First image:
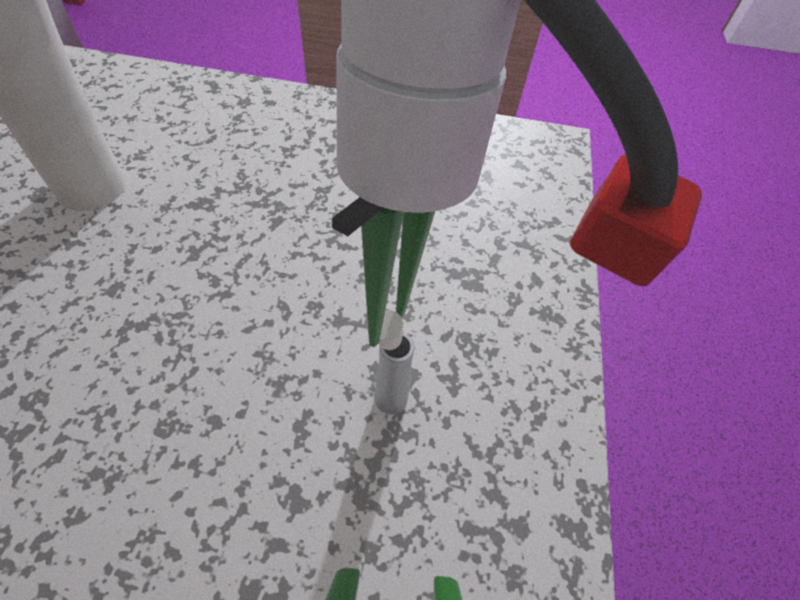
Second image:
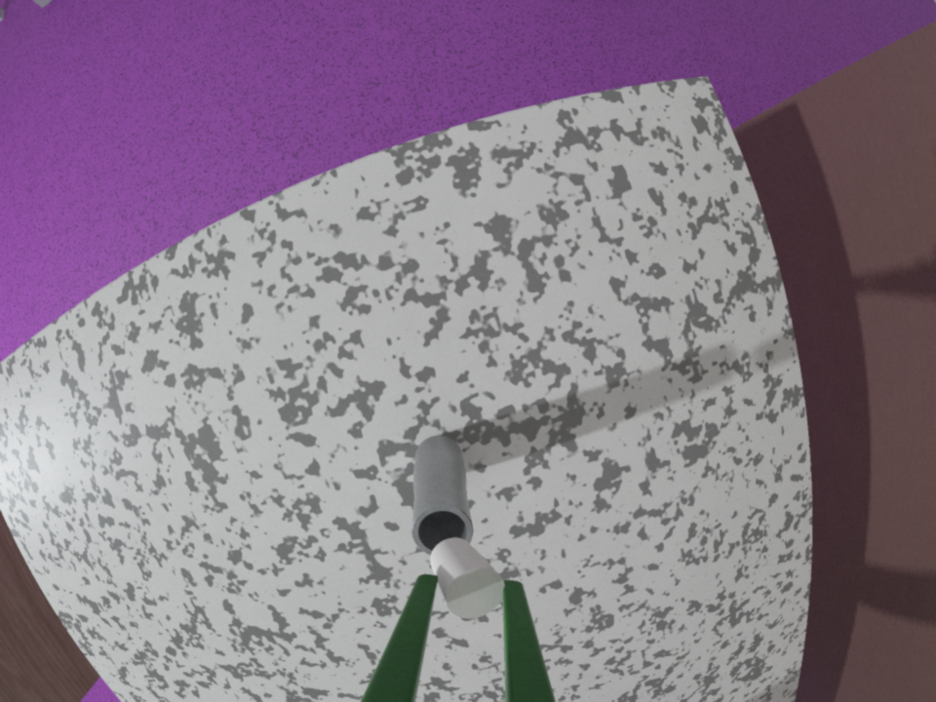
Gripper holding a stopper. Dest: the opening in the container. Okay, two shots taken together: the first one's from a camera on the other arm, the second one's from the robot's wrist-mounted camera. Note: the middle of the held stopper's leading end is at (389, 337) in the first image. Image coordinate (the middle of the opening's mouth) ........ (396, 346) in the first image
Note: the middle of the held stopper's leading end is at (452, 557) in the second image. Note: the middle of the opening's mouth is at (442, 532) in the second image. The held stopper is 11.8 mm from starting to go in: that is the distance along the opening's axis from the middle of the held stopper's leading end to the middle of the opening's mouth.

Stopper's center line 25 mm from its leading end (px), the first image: (387, 326)
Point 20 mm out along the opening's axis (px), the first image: (398, 331)
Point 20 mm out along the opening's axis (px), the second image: (443, 558)
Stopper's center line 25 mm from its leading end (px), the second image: (474, 591)
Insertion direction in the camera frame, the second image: [-0.08, -0.09, 0.99]
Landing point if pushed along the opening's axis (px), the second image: (450, 542)
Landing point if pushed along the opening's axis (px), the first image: (388, 346)
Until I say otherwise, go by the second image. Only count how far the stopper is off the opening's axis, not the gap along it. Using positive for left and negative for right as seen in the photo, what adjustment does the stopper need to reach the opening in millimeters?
+3.0 mm
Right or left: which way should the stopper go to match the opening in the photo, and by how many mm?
Left, 3.0 mm
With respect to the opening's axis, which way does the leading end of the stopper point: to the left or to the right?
Left
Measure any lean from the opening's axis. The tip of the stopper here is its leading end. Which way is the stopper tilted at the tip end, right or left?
Left
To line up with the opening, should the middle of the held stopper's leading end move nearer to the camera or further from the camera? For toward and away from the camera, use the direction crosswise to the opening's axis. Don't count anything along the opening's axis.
Nearer
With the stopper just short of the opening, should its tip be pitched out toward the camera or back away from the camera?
Out toward the camera
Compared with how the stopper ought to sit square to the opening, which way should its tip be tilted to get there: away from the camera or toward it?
Toward it
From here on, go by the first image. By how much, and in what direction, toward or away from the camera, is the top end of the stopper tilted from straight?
14° toward the camera
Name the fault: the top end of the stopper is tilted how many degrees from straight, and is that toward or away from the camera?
14 degrees toward the camera
